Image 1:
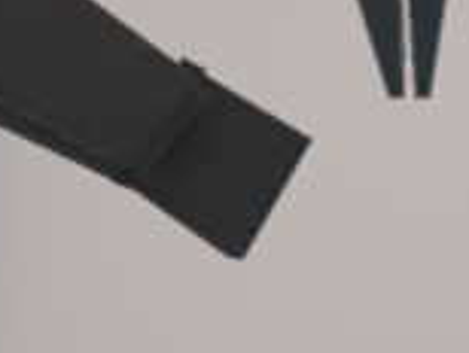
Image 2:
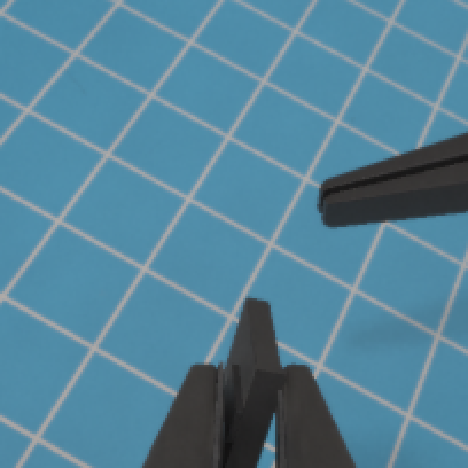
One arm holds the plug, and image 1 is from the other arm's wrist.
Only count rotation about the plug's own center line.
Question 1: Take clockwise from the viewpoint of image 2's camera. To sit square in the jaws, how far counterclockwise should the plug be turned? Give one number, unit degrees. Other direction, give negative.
15
